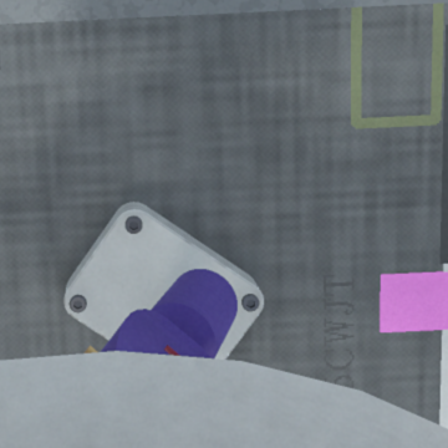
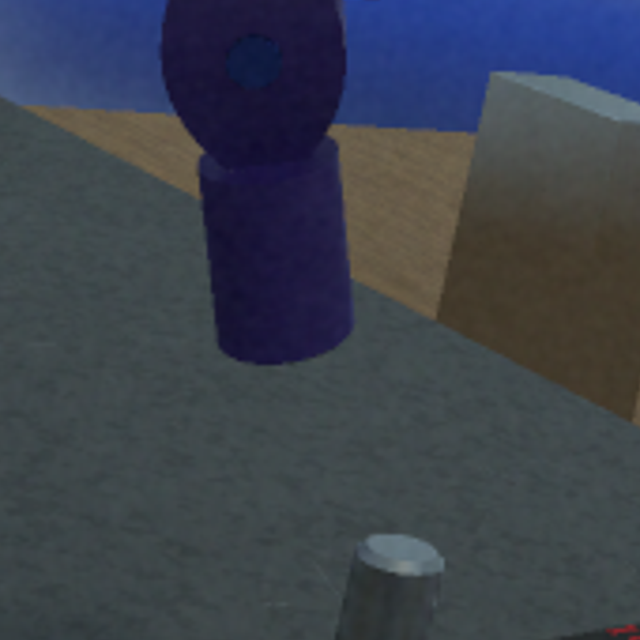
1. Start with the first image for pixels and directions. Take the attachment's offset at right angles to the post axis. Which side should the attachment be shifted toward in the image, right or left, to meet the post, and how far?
Left, 8.3 mm
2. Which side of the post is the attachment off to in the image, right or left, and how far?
Right, 8.3 mm
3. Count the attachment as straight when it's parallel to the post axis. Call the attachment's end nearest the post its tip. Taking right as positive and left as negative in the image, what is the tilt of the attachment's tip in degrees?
20°
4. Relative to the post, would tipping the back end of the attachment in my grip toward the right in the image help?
Yes
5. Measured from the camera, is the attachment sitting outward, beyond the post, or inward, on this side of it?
Inward
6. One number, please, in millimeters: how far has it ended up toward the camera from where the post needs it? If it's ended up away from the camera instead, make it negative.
+27.3 mm
